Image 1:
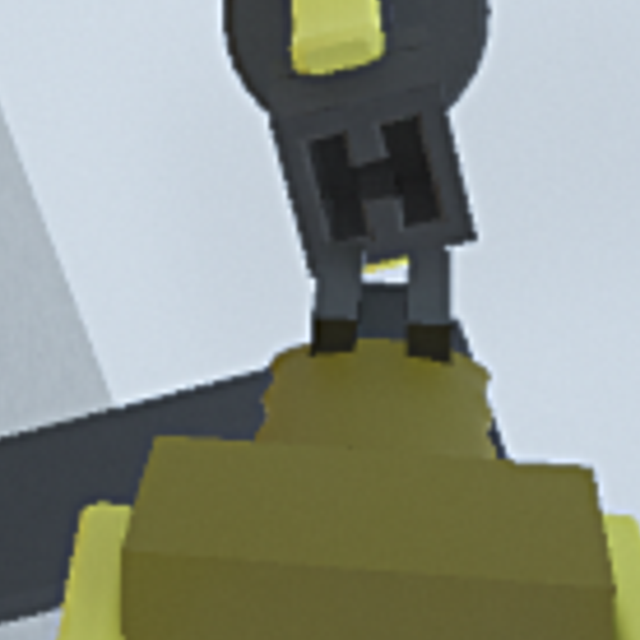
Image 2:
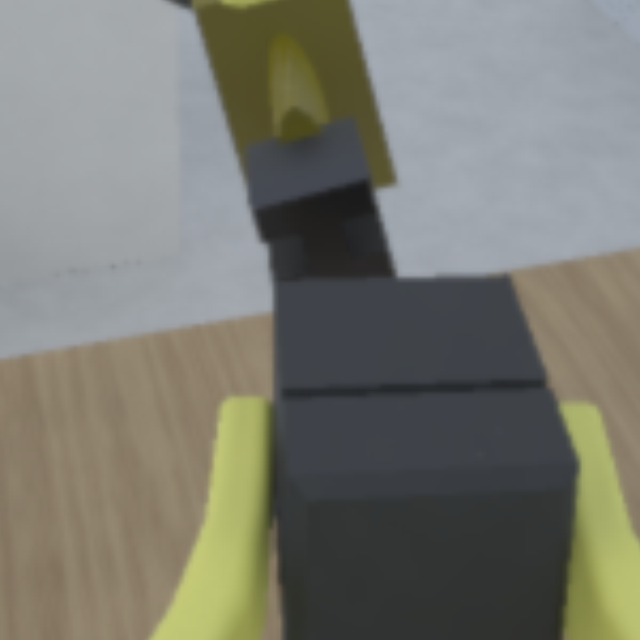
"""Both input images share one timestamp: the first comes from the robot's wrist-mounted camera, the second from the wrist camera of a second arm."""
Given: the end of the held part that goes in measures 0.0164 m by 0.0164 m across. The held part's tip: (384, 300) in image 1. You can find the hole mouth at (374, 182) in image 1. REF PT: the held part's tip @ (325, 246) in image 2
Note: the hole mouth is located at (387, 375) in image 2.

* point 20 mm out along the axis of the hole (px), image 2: (368, 277)
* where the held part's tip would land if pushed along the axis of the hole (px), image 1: (374, 212)

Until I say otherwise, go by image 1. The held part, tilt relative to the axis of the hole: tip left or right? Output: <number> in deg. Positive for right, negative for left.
4.6

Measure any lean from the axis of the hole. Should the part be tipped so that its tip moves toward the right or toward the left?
Its tip should move toward the left.
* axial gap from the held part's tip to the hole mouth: 29 mm

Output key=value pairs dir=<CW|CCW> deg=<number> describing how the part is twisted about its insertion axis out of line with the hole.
dir=CW deg=15.1

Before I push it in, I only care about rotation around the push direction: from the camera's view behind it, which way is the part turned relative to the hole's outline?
Clockwise

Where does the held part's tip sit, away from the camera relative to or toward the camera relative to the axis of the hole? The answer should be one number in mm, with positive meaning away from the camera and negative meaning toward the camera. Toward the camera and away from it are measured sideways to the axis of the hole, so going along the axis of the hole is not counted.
5

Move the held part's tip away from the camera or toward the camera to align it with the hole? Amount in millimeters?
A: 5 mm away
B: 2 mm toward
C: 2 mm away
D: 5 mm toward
D
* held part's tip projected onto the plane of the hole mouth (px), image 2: (346, 385)
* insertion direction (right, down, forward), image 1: [0.03, -0.27, 0.96]
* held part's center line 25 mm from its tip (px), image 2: (311, 169)

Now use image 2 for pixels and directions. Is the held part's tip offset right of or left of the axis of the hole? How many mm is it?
5 mm left

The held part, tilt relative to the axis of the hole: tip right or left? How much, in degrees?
0.9° right
